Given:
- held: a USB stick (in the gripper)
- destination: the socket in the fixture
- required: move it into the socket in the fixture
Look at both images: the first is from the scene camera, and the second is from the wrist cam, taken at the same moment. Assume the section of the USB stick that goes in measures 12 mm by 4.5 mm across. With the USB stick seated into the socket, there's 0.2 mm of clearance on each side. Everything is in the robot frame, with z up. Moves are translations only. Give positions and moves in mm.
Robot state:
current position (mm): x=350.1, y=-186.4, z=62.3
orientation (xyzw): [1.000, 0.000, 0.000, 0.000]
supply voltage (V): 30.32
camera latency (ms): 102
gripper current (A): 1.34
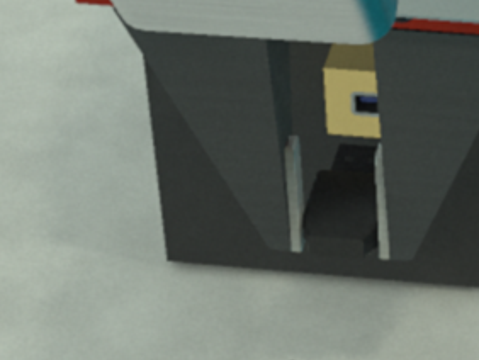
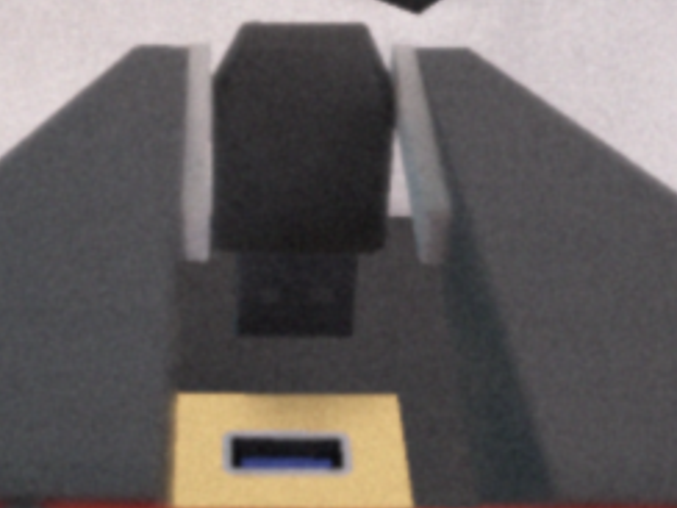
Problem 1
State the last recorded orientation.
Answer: [1.000, 0.000, 0.000, 0.000]
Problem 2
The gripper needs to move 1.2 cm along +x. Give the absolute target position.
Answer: x=362.1, y=-186.4, z=62.3
